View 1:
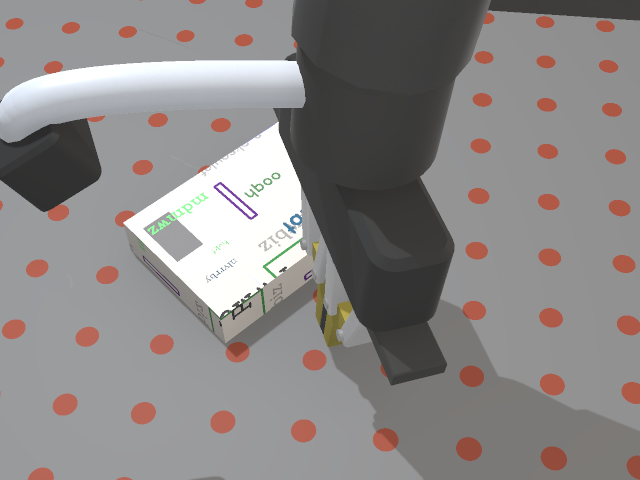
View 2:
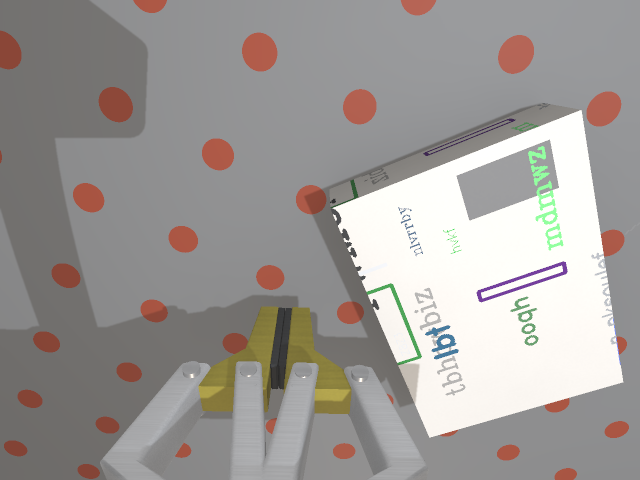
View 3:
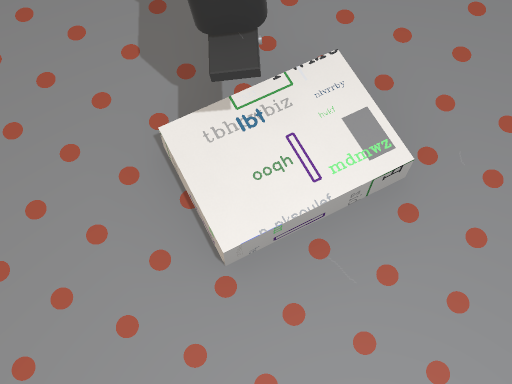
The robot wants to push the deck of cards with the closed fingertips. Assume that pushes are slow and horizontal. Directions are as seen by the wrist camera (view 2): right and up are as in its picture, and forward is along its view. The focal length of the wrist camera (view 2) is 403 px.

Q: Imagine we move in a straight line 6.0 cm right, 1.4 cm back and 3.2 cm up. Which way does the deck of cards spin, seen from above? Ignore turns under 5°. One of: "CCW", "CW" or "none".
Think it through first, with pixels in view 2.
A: The push goes from (285, 318) to (481, 221).
In view 2, it goes mostly right.
The center of mass is at (480, 288).
The push's line passes above the center of mass.
Pushing right, above the center of mass, turns it clockwise.
Answer: CW
